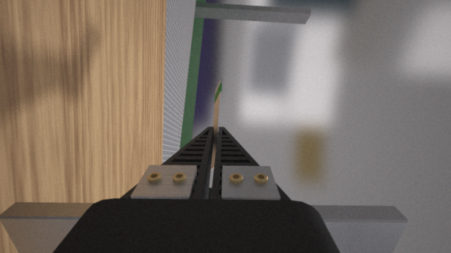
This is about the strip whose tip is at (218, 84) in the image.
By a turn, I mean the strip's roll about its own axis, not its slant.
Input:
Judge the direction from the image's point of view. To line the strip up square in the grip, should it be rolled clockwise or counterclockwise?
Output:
counterclockwise

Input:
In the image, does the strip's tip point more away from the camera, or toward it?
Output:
away

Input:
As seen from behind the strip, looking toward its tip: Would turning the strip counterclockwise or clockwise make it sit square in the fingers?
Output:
counterclockwise

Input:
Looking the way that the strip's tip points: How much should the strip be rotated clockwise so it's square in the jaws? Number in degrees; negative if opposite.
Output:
-15

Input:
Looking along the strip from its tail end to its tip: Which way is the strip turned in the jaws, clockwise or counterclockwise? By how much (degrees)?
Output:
clockwise, 15°
